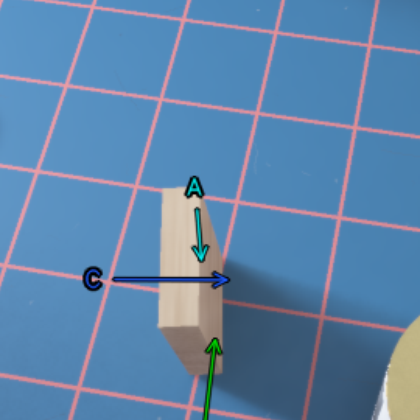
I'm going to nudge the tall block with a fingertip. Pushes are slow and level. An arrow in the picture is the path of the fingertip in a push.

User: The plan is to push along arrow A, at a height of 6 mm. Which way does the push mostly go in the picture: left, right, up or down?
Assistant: down

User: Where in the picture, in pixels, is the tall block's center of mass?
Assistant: (194, 287)

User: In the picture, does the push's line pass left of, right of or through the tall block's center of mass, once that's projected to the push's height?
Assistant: Through it

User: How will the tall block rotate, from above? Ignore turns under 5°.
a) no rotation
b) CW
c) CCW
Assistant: a
